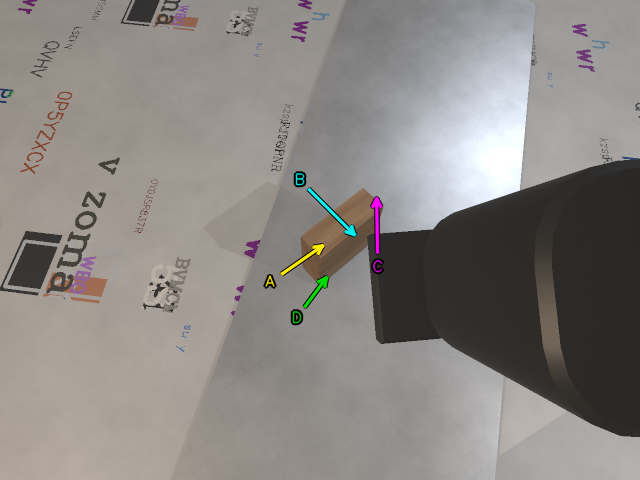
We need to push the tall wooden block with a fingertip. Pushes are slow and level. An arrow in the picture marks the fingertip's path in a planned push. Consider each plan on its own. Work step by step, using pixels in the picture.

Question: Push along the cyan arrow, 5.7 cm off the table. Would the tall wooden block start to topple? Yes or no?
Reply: Center of mass: [340, 239]
Path: [309, 189] to [354, 234]
The push is 5.7 cm up, and the edge of the base is 1.1 cm past the center of mass.
Tipping takes table friction over about 0.2, and most tables have more.
Answer: Yes

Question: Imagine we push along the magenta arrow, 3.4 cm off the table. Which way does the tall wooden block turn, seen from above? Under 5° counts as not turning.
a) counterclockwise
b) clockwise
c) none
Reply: Center of mass: [340, 239]
Path: [377, 252] to [376, 198]
Looking along the push, its line passes 2.8 cm right of the center of mass.
Pushing on the right turns it counterclockwise.
Answer: a
